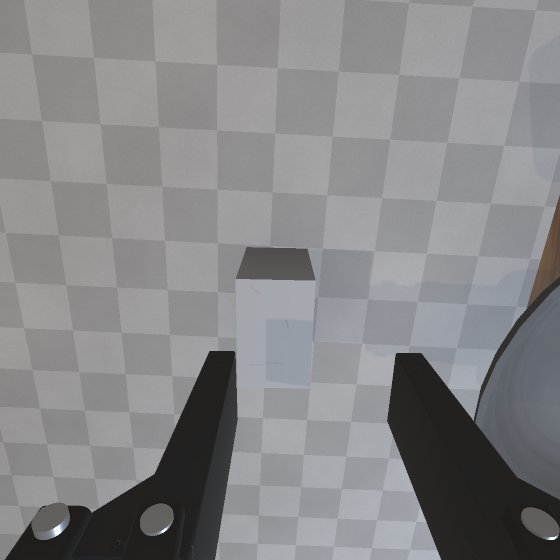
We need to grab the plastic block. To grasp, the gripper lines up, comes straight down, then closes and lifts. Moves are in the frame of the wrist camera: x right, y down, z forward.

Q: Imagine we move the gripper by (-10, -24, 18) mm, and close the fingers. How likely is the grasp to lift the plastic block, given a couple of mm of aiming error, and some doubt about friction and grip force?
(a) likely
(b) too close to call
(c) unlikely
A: b

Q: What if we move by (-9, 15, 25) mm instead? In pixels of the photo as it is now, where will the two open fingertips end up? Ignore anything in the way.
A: (219, 408) and (345, 409)

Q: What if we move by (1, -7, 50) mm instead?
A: (253, 337) and (359, 338)

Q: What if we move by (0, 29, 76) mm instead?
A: (254, 402) and (345, 403)
